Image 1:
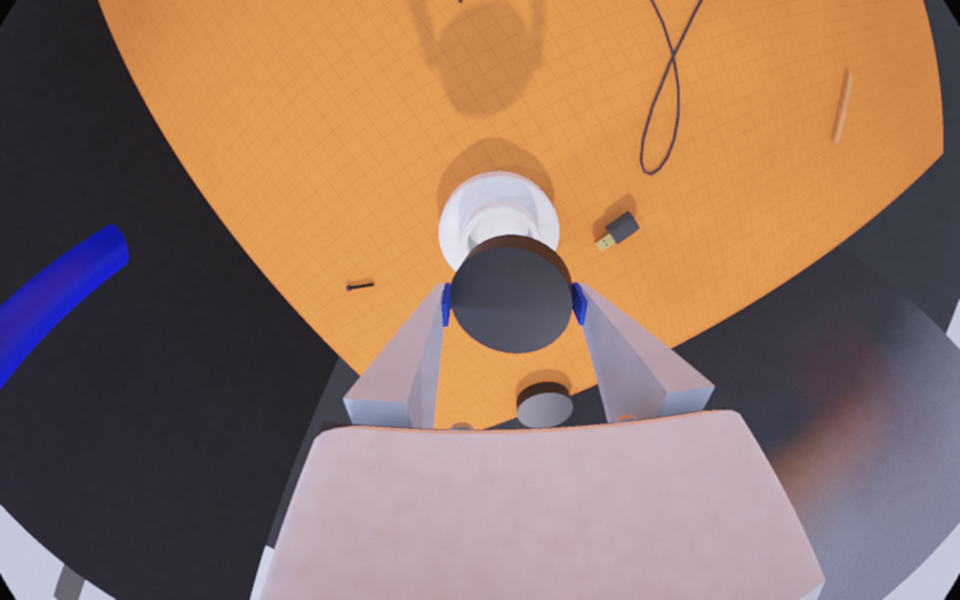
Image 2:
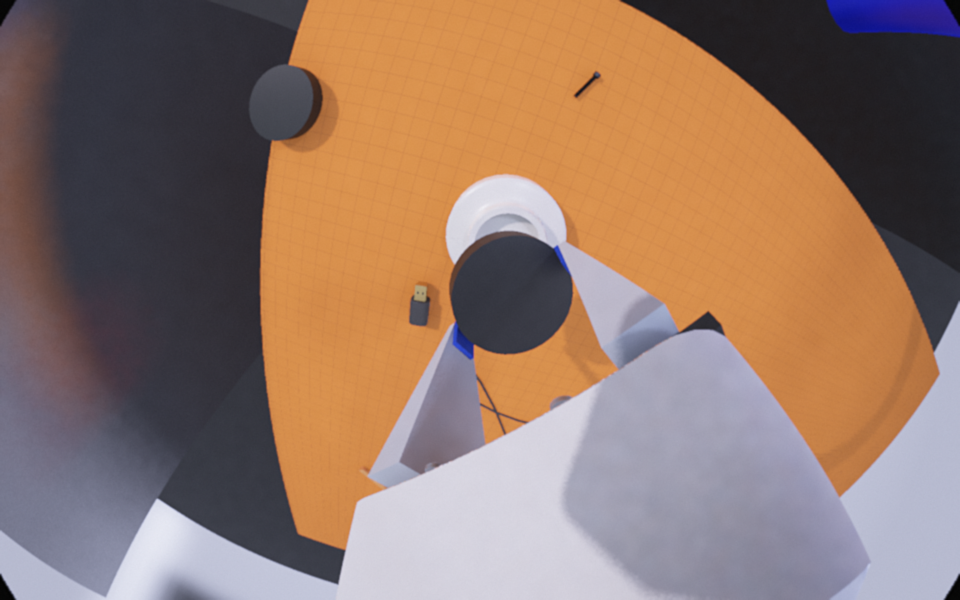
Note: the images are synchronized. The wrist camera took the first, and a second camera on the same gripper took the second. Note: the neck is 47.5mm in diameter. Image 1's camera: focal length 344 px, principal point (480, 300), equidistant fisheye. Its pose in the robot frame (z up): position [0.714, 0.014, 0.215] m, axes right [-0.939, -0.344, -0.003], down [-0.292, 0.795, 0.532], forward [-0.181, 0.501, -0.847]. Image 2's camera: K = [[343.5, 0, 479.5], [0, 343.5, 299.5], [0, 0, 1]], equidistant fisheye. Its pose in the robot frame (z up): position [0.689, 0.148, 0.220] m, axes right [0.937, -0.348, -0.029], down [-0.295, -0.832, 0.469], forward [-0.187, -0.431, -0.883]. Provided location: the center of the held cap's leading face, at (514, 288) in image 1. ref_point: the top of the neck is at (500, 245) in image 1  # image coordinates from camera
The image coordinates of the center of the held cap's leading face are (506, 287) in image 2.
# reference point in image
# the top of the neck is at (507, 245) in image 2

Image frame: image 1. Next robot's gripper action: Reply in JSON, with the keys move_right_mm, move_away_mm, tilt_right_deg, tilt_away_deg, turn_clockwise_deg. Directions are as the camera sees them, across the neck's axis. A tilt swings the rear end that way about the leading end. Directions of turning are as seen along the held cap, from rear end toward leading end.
{"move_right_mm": -3.7, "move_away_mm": -0.2, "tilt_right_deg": 13, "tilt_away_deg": 3, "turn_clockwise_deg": 0}
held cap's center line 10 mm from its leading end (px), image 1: (511, 299)
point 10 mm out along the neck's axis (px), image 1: (501, 252)
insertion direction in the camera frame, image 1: [0.00, -0.53, 0.85]
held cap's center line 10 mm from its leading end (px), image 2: (512, 294)
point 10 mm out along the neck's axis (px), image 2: (508, 251)
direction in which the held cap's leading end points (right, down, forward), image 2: [-0.16, -0.33, 0.93]
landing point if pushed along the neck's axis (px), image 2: (503, 249)
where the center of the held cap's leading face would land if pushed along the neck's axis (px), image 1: (507, 244)
